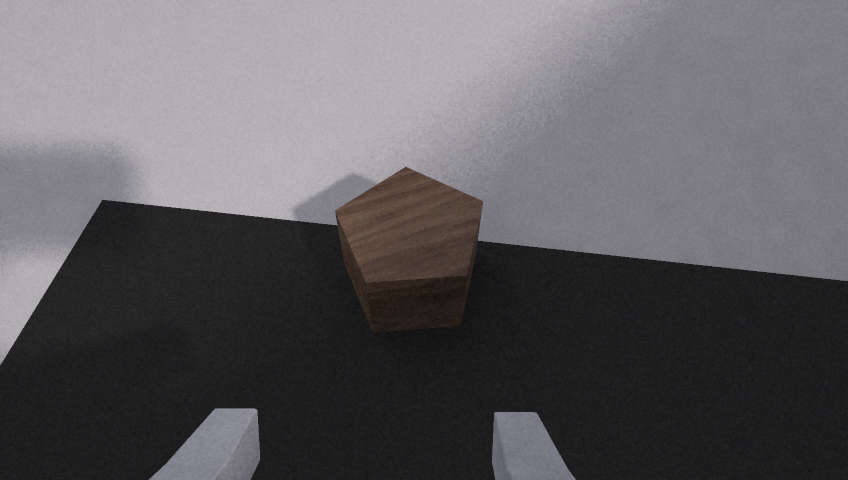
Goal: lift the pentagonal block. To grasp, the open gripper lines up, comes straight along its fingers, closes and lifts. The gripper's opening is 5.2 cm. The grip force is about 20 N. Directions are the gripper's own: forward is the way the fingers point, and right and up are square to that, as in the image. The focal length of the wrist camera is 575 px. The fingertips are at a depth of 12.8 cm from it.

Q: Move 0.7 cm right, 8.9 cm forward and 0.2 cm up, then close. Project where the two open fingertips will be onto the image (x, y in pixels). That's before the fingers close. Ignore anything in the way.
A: (343, 297) and (483, 299)

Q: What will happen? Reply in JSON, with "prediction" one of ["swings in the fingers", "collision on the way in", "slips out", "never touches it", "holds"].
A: {"prediction": "holds"}

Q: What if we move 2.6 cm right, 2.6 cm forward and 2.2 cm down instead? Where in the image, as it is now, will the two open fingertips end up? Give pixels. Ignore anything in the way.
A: (383, 456) and (573, 459)
